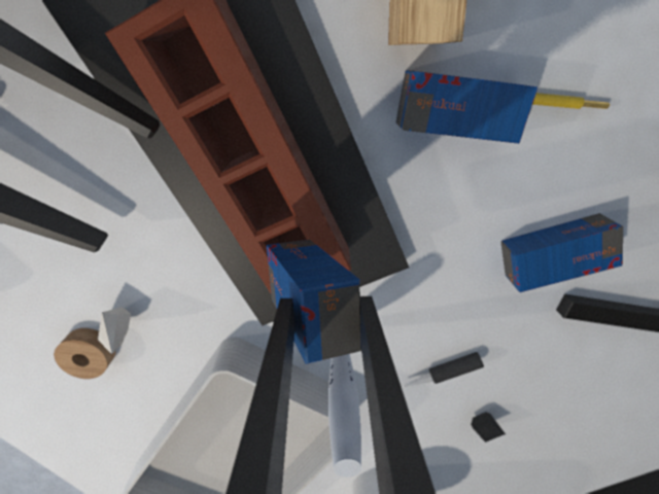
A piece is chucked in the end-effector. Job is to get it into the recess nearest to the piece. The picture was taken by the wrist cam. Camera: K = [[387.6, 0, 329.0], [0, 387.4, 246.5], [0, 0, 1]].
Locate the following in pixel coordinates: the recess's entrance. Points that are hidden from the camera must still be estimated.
(293, 256)
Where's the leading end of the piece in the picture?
(290, 269)
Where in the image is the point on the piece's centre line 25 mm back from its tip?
(302, 283)
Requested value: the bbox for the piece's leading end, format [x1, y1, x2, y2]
[268, 240, 311, 297]
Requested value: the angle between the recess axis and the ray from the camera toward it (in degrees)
28
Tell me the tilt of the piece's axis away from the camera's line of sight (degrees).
22
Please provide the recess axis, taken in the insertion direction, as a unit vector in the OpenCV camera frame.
[-0.01, -0.44, 0.90]
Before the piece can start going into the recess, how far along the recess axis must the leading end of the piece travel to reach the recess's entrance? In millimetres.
22.6 mm
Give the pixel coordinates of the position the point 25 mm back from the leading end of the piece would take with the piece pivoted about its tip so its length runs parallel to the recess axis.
(286, 293)
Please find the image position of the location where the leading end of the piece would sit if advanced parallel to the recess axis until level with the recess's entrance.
(293, 250)
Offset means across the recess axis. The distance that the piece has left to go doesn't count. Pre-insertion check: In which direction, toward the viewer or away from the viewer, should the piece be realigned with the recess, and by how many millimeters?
Away from the viewer, 4.3 mm
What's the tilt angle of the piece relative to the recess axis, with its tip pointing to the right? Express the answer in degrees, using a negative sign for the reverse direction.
-16
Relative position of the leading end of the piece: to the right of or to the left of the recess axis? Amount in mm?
0.6 mm left
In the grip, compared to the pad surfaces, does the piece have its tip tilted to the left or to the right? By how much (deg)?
18 deg left
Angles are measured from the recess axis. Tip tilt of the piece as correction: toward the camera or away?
As correction, the tip should be tilted 14° toward the camera.
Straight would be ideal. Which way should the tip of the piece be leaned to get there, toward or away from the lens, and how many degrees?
Toward the lens, 14°
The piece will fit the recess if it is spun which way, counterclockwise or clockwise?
counterclockwise
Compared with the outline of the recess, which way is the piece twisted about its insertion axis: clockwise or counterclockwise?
It's twisted clockwise.
